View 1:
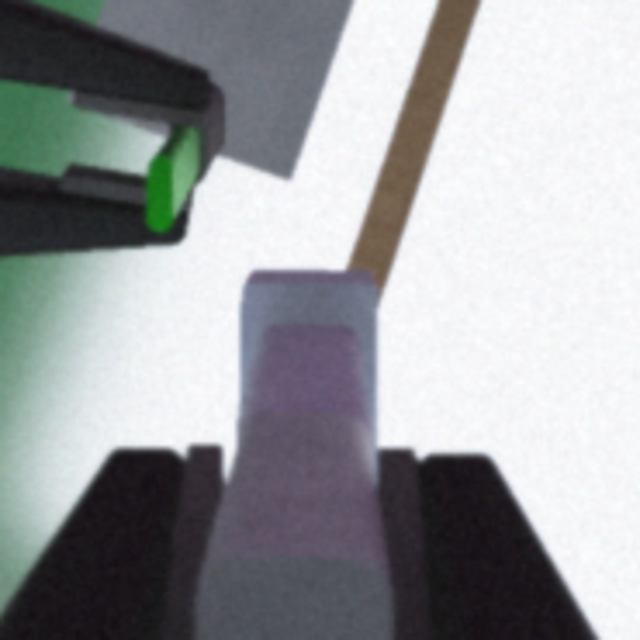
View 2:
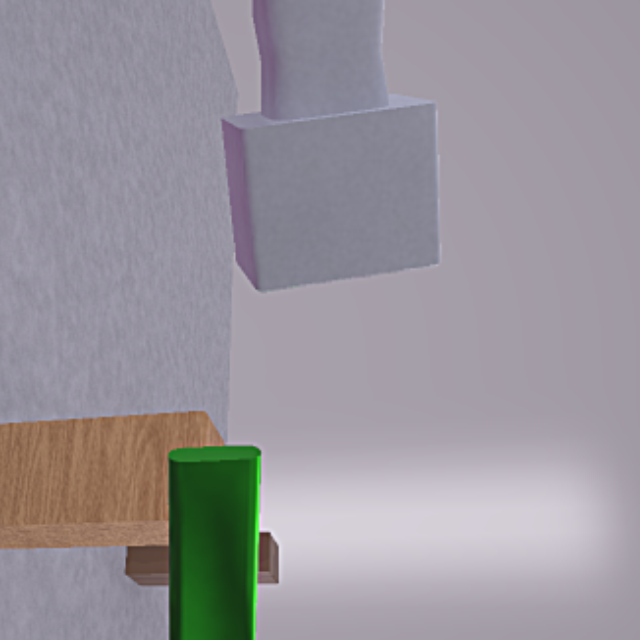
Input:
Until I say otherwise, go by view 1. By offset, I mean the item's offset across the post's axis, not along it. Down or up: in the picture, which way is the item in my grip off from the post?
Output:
down
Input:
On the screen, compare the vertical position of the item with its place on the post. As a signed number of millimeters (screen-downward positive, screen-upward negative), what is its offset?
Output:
+15.8 mm
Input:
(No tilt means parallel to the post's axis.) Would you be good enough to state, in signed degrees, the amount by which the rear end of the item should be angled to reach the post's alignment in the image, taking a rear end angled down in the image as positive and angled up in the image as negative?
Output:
+7°
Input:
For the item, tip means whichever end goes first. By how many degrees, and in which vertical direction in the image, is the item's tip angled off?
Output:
7° down
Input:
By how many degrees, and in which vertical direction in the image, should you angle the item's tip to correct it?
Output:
7° up
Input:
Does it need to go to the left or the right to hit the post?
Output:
left
